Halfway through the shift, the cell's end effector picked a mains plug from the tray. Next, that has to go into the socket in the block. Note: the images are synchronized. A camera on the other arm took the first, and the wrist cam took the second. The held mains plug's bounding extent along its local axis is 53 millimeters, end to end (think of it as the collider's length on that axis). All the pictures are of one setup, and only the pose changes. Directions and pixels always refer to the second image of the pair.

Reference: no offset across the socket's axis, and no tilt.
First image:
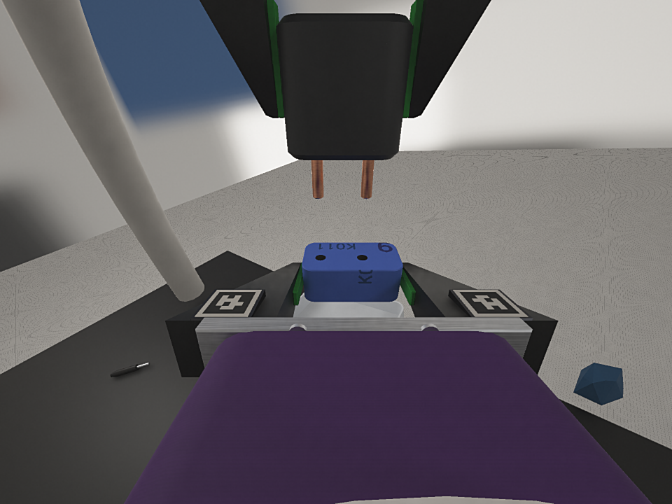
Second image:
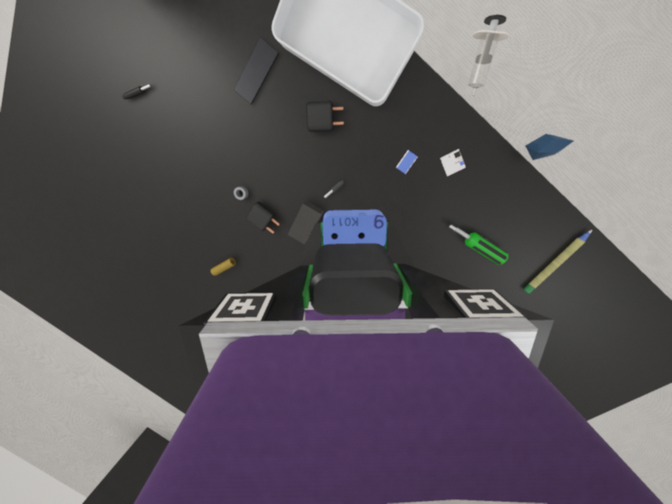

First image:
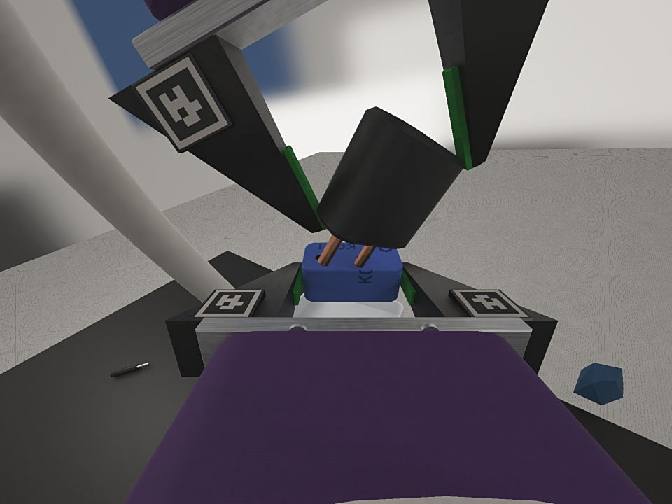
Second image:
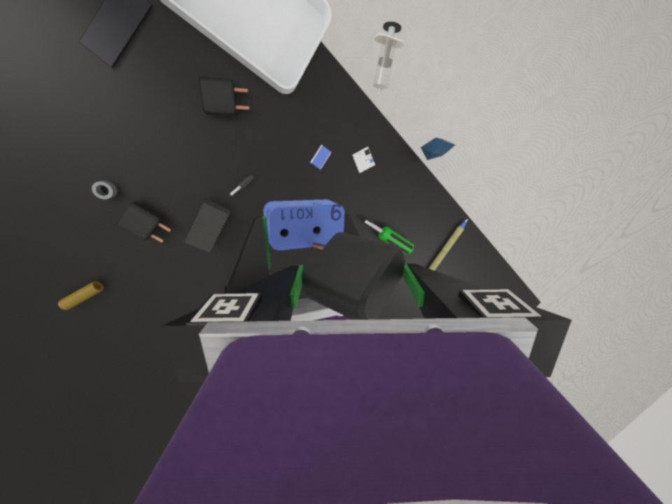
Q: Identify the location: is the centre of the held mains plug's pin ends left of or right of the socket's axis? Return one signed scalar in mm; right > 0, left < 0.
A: -0.7
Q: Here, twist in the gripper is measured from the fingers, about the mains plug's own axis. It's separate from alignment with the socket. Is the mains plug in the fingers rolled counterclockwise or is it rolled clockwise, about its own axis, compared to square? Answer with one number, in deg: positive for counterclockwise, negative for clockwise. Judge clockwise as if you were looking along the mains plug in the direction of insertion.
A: 28
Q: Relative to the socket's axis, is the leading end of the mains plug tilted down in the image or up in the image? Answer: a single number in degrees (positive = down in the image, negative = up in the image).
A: 0
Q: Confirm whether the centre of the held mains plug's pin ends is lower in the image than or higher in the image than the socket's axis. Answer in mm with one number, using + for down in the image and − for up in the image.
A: 13.4
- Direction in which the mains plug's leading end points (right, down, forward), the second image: [-0.77, -0.23, 0.60]

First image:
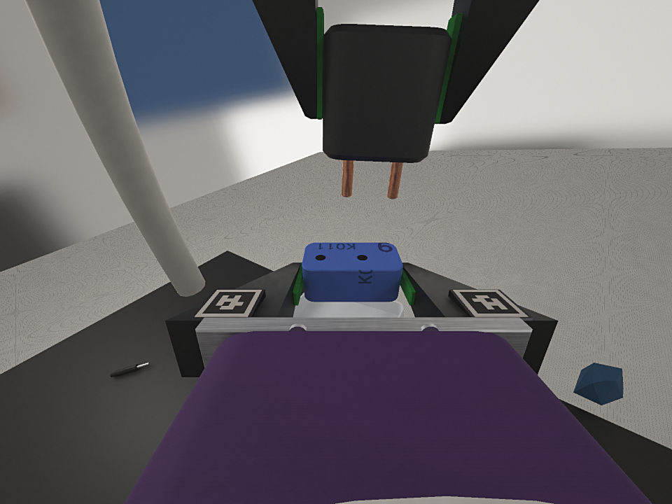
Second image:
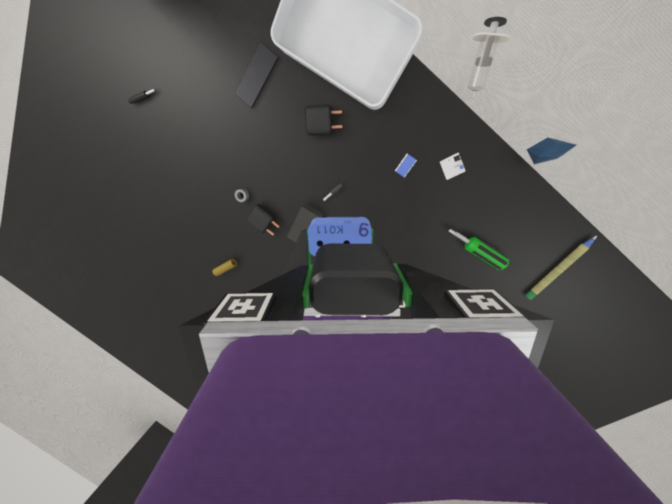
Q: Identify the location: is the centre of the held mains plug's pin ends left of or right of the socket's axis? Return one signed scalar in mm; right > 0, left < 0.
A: 11.1
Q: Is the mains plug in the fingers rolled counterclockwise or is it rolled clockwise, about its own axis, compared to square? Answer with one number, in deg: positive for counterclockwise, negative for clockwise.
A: -2
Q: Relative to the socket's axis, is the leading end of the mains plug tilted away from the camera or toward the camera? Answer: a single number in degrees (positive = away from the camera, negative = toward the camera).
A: 0
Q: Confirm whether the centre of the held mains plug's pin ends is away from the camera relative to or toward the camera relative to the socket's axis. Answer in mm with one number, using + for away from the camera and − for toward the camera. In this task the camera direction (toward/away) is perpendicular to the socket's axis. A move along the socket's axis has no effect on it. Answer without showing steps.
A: -5.7
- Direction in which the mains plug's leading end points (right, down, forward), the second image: [0.00, -0.36, 0.93]

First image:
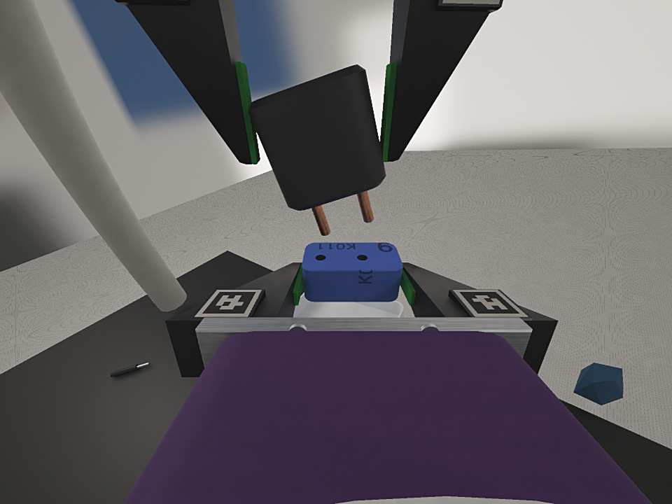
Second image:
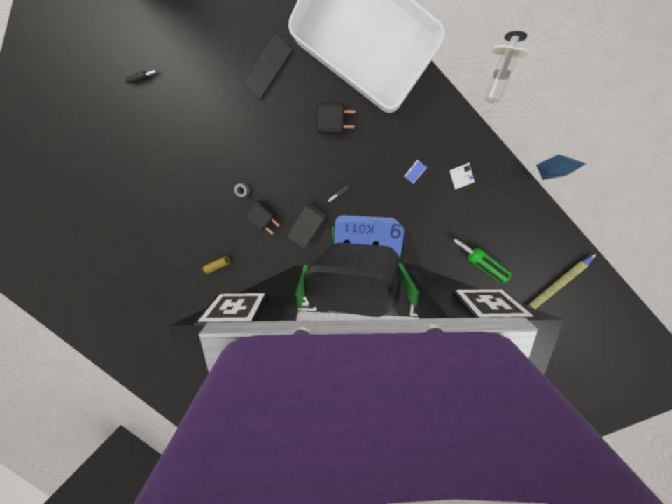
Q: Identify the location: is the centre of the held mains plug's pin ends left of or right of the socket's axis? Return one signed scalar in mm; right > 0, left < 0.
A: 2.3
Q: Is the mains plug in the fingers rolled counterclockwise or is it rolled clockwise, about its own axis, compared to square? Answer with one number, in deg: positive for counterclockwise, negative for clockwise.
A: 0
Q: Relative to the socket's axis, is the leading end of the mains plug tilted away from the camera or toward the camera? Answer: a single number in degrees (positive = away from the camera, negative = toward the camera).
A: 6
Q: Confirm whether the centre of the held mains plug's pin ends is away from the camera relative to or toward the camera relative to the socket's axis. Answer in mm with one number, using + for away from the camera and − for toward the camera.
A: 0.8
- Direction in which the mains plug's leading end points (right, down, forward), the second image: [0.29, -0.32, 0.90]

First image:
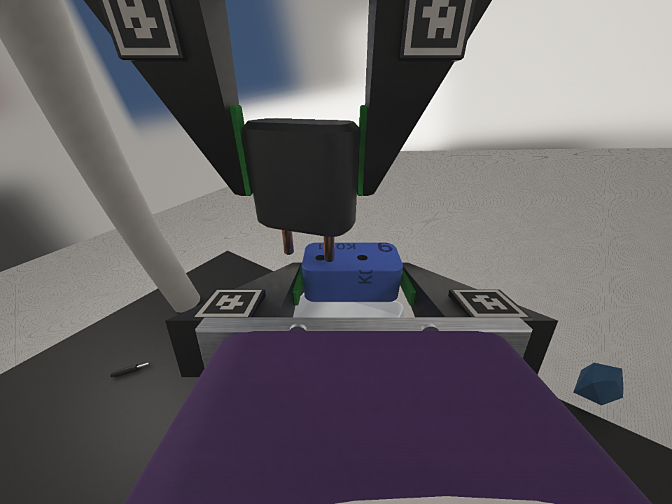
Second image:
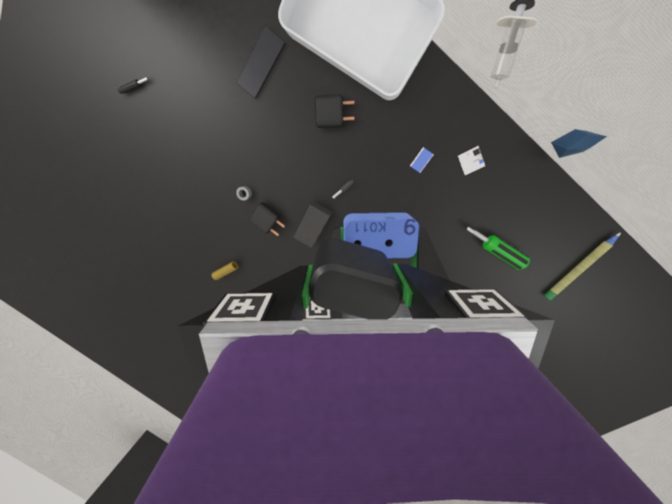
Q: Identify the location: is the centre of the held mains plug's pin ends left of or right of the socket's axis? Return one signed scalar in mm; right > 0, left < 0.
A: -14.7
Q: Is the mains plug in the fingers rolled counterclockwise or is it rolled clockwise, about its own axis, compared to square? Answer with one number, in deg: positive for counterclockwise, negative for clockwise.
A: -18
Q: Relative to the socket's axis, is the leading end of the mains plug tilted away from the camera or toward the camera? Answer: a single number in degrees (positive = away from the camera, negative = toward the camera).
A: 0
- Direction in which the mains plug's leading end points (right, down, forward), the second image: [0.00, -0.36, 0.93]

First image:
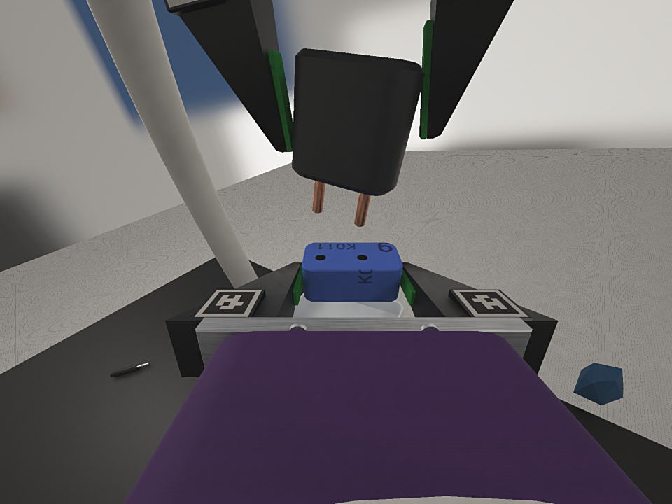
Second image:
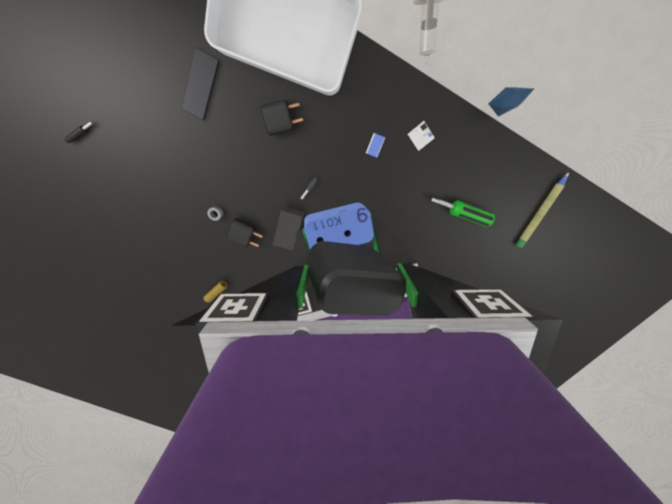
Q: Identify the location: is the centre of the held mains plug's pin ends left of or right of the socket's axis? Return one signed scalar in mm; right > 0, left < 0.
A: -1.8
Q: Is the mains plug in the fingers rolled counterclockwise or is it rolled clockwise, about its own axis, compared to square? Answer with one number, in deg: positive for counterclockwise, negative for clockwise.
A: -13
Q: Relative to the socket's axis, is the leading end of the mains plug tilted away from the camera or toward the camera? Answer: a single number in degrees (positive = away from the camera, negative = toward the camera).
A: -3
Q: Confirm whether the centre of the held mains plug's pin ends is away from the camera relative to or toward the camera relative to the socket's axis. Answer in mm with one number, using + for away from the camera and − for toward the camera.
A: 1.1
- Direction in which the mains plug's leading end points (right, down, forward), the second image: [-0.24, -0.37, 0.90]
